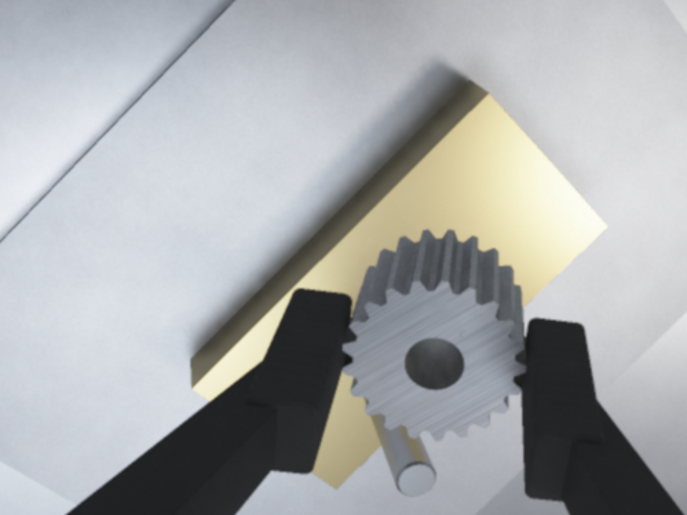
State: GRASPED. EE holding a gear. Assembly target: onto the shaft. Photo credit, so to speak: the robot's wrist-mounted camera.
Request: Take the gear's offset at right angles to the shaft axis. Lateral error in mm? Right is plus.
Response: 20 mm
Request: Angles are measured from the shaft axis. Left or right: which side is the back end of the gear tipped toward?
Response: Left
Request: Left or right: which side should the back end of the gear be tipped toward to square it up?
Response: Right
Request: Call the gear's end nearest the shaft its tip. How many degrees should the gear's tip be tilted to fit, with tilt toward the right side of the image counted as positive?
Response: -17°
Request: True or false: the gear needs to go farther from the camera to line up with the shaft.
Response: True
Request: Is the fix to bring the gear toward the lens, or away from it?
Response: Away from the lens, 41 mm.
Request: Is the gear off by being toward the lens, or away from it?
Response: Toward the lens, 41 mm.
